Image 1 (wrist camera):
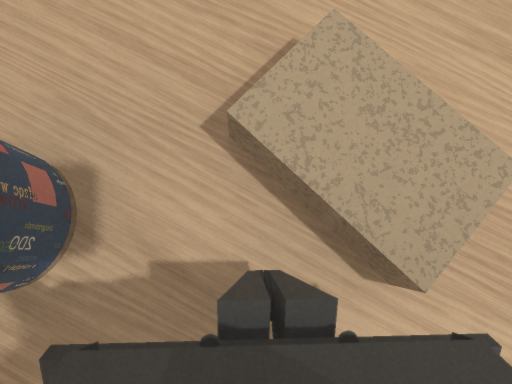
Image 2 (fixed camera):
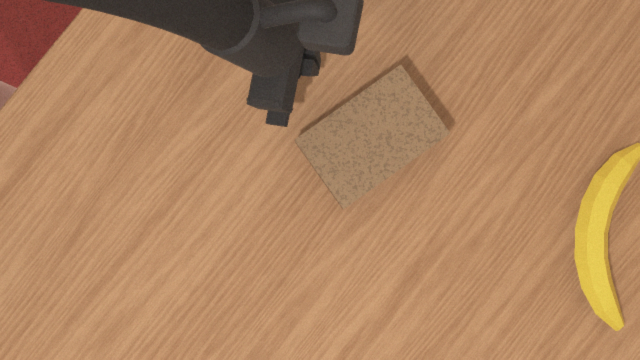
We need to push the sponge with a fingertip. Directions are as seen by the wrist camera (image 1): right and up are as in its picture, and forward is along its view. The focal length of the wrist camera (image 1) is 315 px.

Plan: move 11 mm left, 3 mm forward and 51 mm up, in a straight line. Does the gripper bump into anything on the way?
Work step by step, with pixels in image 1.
Path of the gripper's tip: [263, 279] to [237, 156]
Height above the table: 22 mm to 28 mm
Nothing is in the way.
Answer: No.
